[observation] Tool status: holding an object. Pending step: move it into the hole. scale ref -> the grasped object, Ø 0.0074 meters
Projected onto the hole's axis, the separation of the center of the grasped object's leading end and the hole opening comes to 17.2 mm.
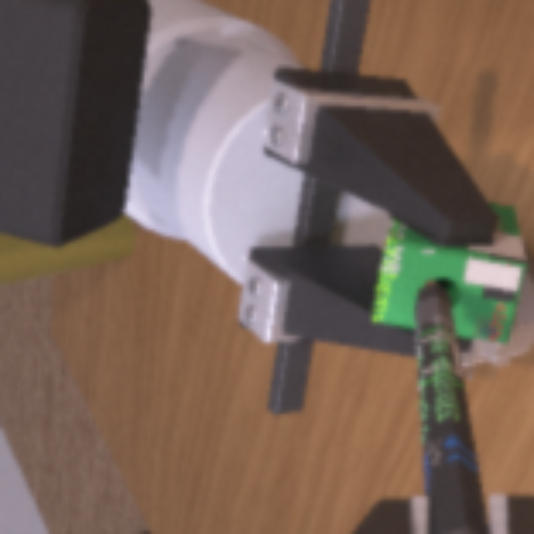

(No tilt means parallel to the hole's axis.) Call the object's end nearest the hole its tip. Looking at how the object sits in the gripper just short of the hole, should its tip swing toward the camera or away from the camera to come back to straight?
Its tip should swing 2.5° toward the camera.
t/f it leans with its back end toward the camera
true
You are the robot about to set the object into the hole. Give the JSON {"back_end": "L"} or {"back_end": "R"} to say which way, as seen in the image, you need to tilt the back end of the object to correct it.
{"back_end": "L"}
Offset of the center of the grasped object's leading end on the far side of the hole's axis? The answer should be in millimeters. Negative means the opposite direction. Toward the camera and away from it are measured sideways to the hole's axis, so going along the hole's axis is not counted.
-9
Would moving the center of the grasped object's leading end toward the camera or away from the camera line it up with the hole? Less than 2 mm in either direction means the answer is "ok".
Away
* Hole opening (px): (442, 294)
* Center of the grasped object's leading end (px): (429, 280)
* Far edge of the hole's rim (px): (441, 311)
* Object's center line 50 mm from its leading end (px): (439, 366)
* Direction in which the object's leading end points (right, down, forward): [-0.14, -0.27, 0.95]
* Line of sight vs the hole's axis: 19.4°
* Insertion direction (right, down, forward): [-0.08, -0.31, 0.95]
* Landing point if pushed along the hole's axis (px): (431, 255)
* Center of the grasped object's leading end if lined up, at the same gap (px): (441, 321)
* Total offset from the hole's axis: 9 mm
